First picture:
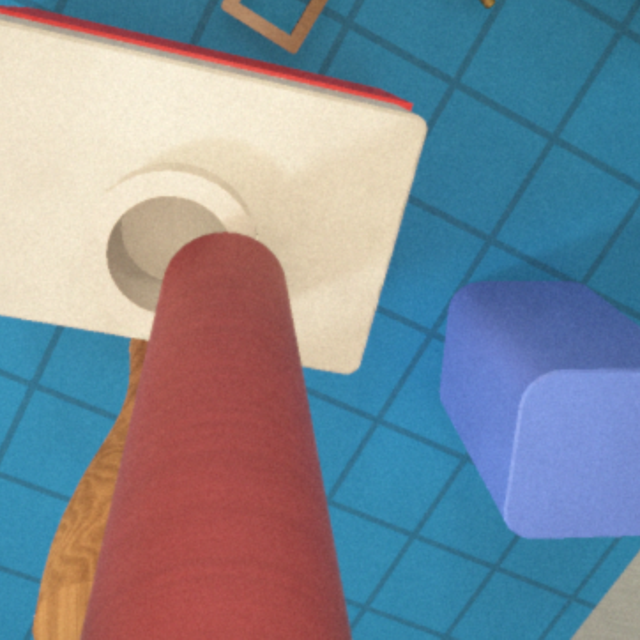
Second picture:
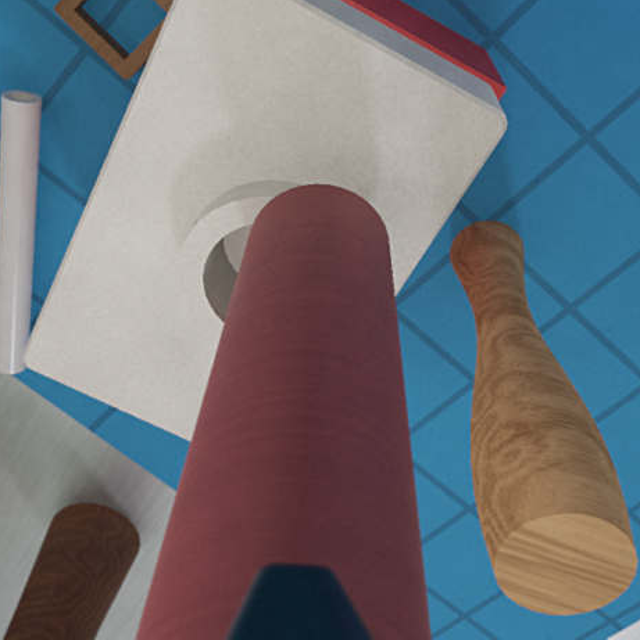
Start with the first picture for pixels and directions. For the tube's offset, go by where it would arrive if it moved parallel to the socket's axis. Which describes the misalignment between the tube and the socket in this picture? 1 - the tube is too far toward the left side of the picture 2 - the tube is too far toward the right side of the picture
2
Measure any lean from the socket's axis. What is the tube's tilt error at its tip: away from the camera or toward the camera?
The tip is off by 2.9° toward the camera.
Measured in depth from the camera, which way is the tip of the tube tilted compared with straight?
Toward the camera
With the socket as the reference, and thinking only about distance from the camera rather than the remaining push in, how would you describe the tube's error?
Further from the camera than the target
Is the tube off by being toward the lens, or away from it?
Away from the lens, 4.6 mm.
